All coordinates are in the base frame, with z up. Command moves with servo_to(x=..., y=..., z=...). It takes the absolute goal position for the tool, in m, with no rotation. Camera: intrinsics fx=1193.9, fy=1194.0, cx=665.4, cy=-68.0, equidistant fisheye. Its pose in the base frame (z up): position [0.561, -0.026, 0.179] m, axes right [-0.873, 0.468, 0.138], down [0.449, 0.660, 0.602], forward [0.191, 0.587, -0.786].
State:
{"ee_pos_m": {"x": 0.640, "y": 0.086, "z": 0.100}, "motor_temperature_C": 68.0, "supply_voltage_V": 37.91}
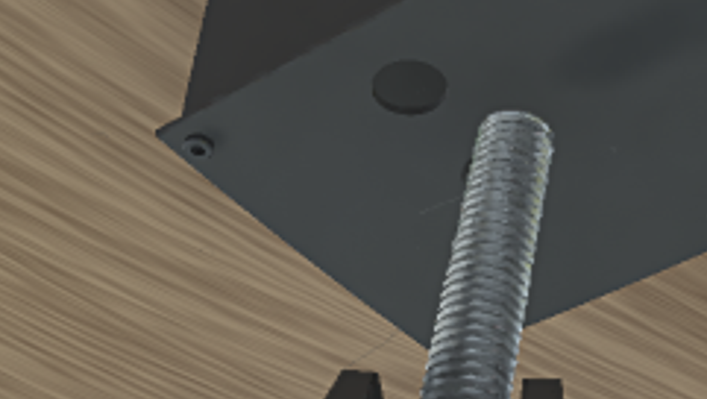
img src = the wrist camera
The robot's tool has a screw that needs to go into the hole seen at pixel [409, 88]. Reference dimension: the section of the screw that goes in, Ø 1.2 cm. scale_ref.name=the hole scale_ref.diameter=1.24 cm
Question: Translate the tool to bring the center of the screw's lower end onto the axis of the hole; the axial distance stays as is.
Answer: servo_to(x=0.653, y=0.074, z=0.100)
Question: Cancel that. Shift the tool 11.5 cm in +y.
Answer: servo_to(x=0.640, y=0.201, z=0.100)
